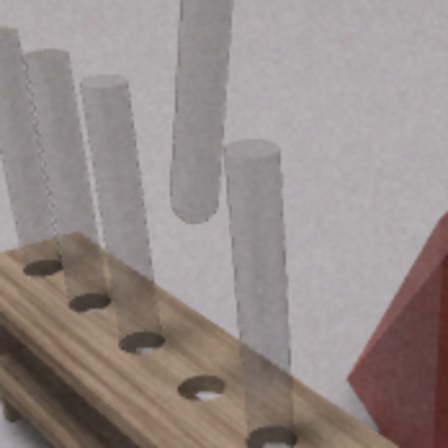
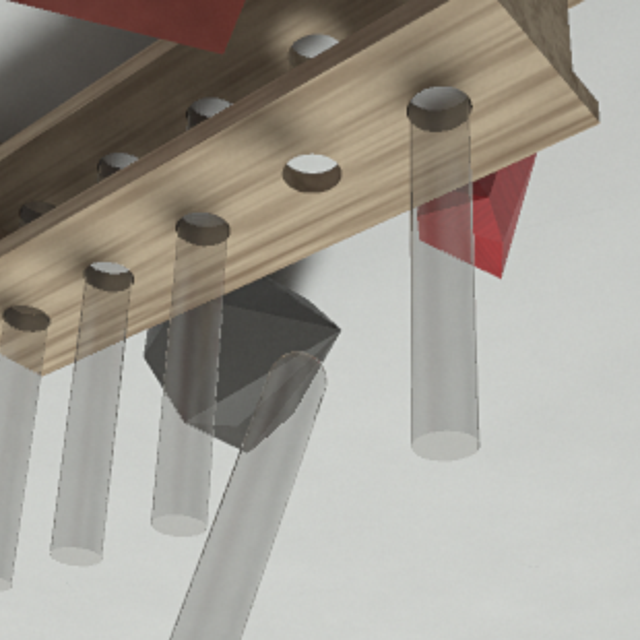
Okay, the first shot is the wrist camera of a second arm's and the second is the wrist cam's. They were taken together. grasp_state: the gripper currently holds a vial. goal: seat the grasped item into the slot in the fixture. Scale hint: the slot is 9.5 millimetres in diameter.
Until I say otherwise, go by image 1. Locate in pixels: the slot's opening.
[201, 387]
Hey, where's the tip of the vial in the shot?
[193, 223]
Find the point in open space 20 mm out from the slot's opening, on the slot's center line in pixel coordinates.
[192, 298]
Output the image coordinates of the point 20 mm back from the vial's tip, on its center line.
[200, 108]
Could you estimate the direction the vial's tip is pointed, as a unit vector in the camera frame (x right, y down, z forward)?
[-0.13, 0.94, 0.32]
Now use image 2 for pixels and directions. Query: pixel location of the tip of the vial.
[305, 359]
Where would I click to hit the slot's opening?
[311, 174]
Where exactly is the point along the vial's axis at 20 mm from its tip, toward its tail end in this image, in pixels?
[266, 469]
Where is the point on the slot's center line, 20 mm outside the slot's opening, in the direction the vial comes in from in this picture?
[308, 278]
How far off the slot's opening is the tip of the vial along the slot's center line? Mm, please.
35.3 mm
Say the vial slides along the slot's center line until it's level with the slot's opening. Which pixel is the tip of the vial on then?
[312, 167]
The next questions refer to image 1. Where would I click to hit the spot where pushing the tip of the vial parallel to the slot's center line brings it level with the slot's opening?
[210, 387]
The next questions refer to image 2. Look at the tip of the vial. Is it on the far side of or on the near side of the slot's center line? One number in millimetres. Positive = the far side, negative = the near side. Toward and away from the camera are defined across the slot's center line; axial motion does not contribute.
-1.7
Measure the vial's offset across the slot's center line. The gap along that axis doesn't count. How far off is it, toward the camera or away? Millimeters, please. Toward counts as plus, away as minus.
+1.7 mm
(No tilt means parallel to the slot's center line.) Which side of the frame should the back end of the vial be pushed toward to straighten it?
Right
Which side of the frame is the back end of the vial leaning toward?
Left
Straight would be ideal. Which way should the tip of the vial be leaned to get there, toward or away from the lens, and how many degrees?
Toward the lens, 7.4°
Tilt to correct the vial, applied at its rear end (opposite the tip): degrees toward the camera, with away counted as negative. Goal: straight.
-7.4°
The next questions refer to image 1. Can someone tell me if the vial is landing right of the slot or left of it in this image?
It's landing right of it.
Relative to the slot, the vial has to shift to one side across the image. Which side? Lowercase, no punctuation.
left
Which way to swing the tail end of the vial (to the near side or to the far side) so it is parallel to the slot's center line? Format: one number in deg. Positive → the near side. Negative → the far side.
12.8
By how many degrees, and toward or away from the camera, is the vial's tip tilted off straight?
12.8 degrees, toward the camera.
